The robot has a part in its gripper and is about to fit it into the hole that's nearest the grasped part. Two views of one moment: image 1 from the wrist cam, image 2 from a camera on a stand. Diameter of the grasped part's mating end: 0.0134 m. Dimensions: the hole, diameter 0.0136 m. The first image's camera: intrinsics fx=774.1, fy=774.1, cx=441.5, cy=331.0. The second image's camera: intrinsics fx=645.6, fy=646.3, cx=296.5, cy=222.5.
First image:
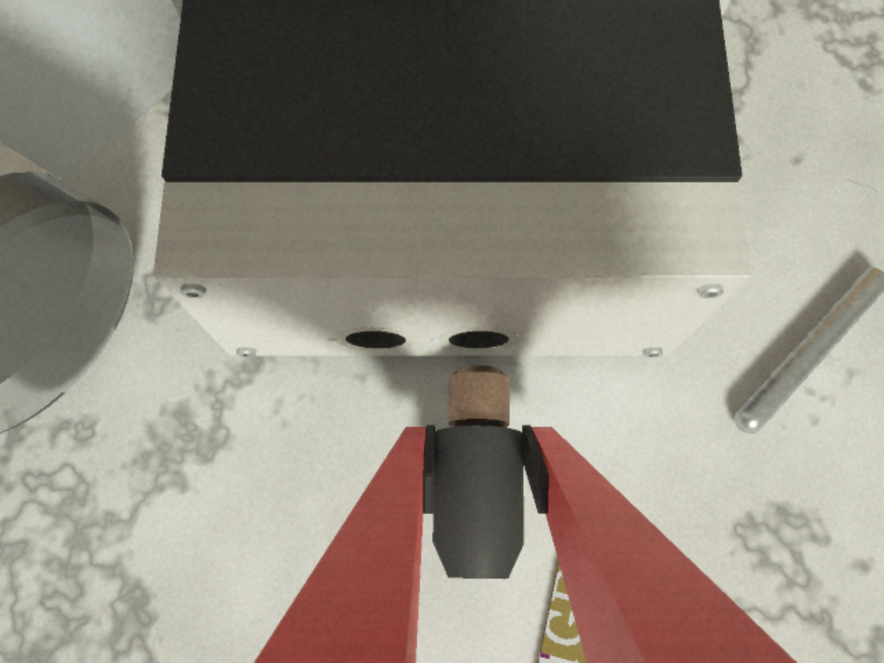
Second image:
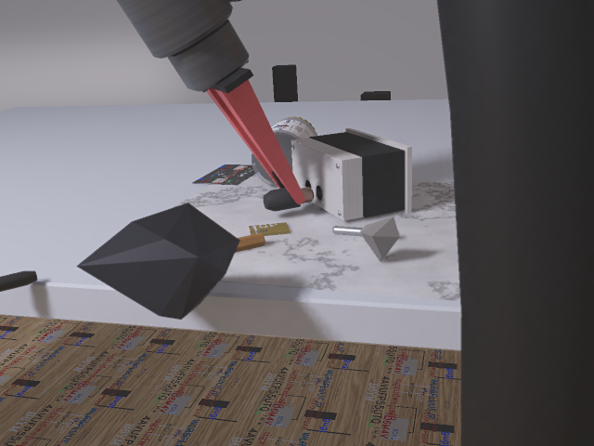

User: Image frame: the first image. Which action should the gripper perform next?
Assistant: It's lined up and straight, so guide it straight in.
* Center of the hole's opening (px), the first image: (478, 339)
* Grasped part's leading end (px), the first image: (479, 370)
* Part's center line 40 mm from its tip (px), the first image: (478, 559)
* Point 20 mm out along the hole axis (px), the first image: (480, 428)
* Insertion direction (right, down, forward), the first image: [0.00, -0.95, 0.30]
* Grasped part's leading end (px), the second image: (311, 194)
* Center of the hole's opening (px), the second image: (319, 192)
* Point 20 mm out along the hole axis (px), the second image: (298, 196)
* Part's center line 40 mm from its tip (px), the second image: (269, 201)
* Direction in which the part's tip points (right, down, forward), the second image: [0.92, -0.18, 0.34]
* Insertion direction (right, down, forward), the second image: [0.92, -0.17, 0.36]
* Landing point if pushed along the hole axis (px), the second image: (319, 192)
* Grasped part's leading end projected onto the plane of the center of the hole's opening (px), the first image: (478, 339)
